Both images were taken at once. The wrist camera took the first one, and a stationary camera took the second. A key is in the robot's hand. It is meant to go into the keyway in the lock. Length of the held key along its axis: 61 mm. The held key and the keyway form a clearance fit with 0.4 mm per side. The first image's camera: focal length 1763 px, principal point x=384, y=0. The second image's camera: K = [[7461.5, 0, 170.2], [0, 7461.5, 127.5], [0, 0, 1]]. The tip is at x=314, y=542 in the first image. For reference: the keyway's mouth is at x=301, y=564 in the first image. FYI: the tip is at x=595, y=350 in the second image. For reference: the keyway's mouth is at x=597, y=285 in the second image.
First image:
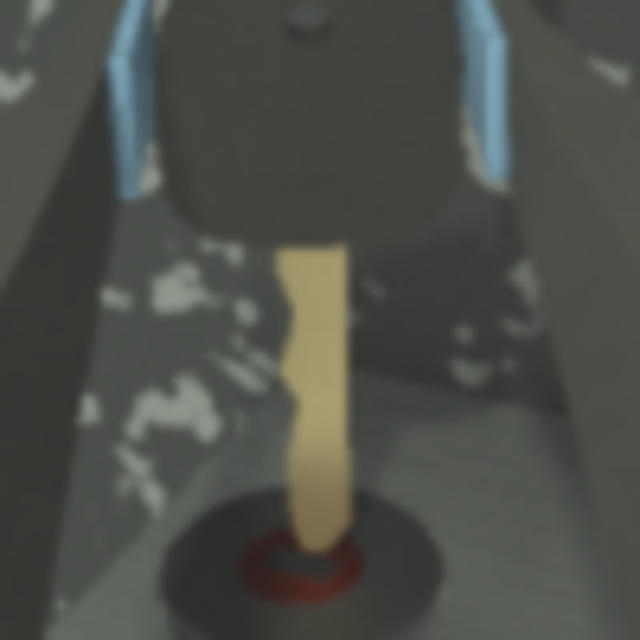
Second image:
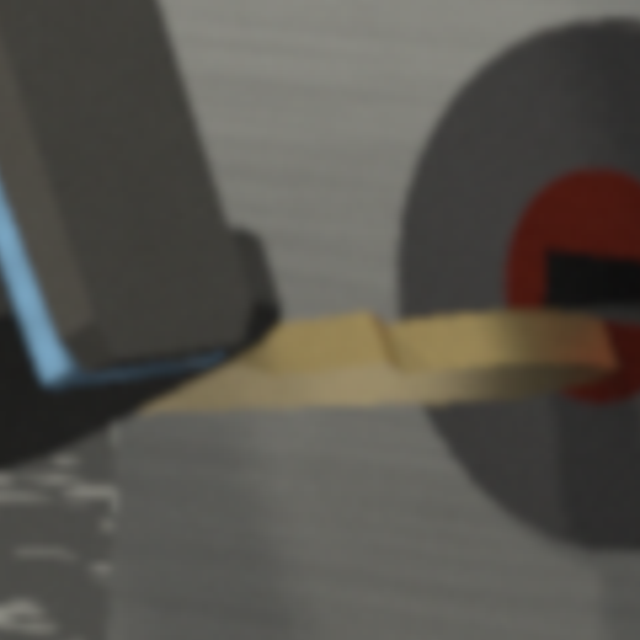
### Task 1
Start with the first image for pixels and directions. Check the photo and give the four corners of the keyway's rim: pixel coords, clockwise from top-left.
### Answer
x=276, y=545, x=341, y=562, x=326, y=583, x=260, y=565

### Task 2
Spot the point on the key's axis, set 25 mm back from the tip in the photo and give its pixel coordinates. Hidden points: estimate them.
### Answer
x=312, y=322

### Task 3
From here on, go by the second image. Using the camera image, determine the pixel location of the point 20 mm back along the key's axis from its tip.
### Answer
x=340, y=358

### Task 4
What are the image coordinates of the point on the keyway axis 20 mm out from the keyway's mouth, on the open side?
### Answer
x=353, y=304

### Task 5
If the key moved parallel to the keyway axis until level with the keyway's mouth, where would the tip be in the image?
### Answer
x=597, y=350

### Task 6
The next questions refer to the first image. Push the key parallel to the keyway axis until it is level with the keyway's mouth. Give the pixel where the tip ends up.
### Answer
x=314, y=544

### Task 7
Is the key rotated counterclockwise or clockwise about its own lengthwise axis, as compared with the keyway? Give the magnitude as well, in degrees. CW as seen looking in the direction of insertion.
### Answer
27° counterclockwise

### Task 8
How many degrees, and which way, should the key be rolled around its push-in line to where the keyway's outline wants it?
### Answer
27° clockwise.

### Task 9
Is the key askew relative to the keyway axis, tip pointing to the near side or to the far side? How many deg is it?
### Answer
2° to the far side

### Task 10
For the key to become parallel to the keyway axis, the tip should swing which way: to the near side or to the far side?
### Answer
Near side

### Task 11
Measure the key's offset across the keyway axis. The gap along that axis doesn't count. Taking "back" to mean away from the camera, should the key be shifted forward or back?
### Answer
forward

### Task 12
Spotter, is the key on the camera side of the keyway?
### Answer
No
